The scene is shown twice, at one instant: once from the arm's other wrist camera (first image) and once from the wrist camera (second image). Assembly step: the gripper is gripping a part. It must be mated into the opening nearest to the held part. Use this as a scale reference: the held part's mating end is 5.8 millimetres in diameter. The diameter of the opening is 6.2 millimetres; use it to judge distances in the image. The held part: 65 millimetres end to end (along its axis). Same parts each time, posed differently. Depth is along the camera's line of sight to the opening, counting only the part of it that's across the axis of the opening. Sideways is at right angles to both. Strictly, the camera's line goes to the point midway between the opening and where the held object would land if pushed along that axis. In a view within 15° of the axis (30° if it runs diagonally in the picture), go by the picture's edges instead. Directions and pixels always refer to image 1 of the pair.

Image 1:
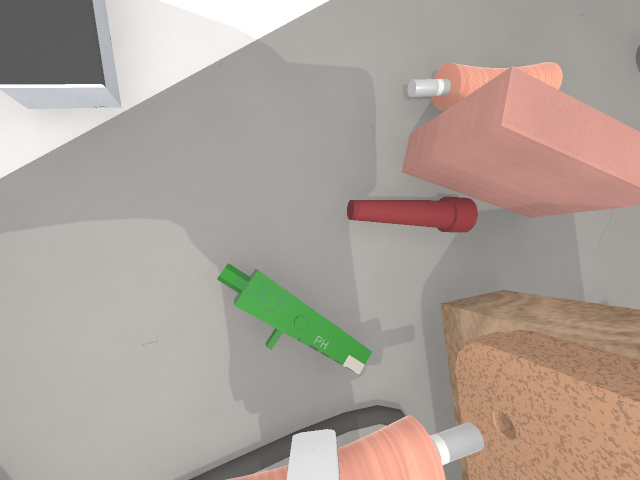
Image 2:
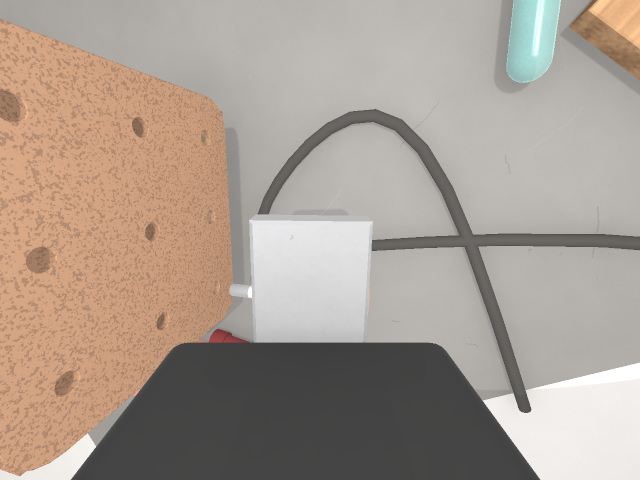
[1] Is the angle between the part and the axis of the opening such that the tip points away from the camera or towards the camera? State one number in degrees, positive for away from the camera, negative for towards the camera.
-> 0

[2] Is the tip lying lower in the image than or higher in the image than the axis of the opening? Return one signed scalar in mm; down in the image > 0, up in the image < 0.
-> 0

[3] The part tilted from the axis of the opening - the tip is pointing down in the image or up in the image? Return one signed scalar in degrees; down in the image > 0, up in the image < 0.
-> 0
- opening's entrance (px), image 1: (503, 424)
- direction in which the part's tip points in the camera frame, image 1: [0.95, -0.12, 0.27]

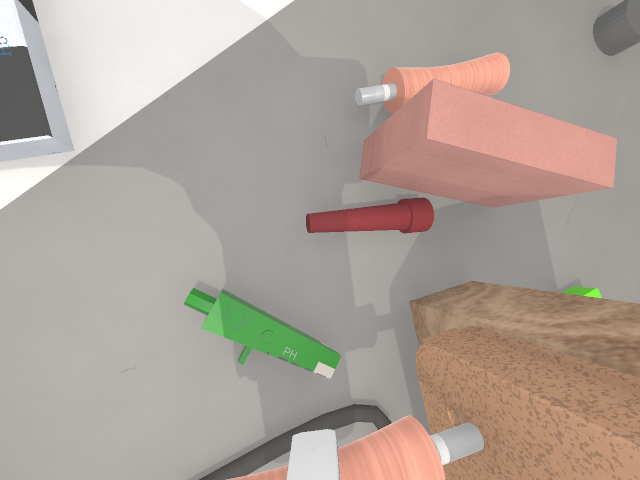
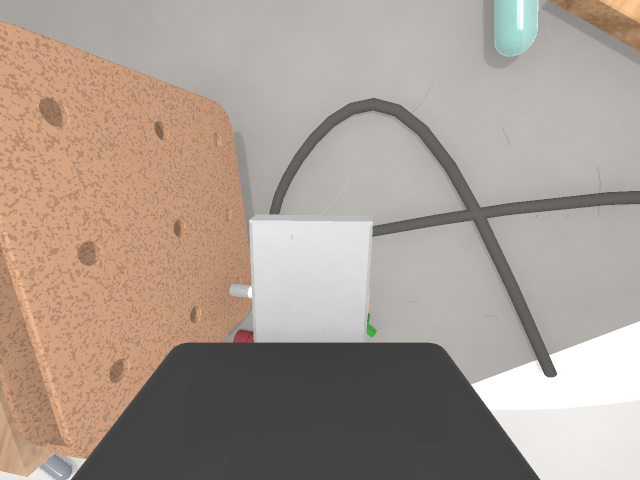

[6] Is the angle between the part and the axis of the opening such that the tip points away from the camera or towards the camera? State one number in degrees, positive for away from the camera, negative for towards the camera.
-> +5

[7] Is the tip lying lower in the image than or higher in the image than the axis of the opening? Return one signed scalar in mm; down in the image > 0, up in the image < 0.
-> +5

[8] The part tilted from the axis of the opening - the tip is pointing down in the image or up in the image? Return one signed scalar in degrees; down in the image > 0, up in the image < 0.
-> +4

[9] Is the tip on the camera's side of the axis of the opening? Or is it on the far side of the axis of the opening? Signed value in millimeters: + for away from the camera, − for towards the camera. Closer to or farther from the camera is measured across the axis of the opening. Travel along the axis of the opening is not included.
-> -6
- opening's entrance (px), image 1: (455, 418)
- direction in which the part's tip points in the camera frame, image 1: [0.95, -0.12, 0.27]
